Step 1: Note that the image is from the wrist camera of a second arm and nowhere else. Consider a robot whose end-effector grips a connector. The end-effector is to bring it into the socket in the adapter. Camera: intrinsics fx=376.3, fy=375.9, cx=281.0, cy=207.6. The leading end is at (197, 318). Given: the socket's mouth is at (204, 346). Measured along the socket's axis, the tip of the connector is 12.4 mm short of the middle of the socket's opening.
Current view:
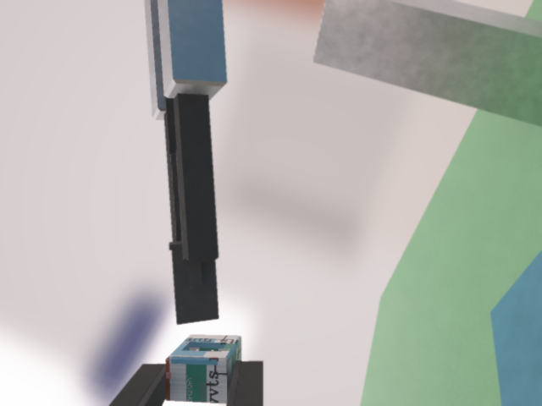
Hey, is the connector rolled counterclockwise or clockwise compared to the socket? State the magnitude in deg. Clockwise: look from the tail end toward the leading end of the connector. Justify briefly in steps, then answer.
Across its leading end, its midline runs from (176, 321) to (218, 316)
Matched to the socket, that would run from (178, 319) to (217, 318)
So it's rolled about 22° counterclockwise
=> 22° counterclockwise
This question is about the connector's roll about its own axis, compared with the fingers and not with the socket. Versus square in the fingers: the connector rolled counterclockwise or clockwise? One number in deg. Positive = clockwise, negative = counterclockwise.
10
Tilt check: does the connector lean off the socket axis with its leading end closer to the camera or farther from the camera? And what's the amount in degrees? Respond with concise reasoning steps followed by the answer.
If it were straight, the connector would be seen about 73° from end-on
It's seen about 72° from end-on
Its tail end leans 73 - 72 = 1° closer to the camera, so its leading end points farther from the camera
=> 1° farther
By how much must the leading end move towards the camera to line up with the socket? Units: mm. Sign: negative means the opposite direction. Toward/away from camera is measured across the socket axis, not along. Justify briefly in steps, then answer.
Leading end at (197, 318), socket at (204, 346)
Gap along the axis ≈ 12.4 mm
Pushed straight in, it lands at (198, 352)
Its miss has a component of 5.2 px closer to the camera
Scale that way ≈ 1.02 px/mm
Offset = 5.2 / 1.02 = 5.1 mm
=> -5.1
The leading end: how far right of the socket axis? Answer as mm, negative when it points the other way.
-2.4
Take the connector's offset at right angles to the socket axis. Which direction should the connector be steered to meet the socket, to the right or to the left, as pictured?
It should be steered to the right.
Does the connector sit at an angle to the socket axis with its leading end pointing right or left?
right
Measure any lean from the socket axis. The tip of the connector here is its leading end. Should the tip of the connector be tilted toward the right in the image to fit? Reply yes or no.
no
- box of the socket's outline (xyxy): [181, 341, 227, 351]
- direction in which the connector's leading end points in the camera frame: [0.06, 1.00, 0.04]
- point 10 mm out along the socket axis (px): (204, 320)
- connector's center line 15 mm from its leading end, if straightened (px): (196, 278)
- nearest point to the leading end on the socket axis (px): (204, 314)
